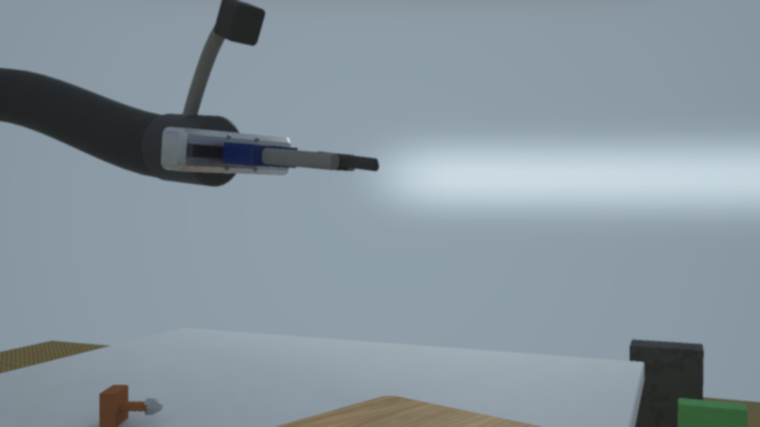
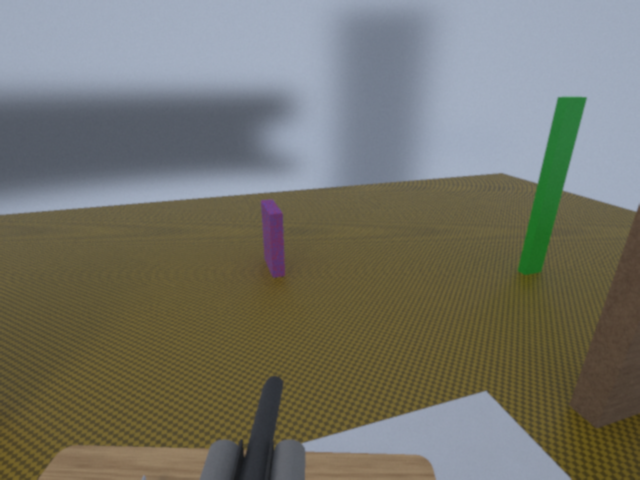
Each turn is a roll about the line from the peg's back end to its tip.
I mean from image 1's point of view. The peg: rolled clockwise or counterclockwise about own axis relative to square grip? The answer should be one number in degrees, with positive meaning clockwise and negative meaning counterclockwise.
-29

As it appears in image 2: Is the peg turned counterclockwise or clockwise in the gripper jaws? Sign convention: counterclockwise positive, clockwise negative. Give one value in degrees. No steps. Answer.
-29

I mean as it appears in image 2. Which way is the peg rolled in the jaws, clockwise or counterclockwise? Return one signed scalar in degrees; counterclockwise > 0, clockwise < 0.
-29

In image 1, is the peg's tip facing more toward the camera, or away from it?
Toward
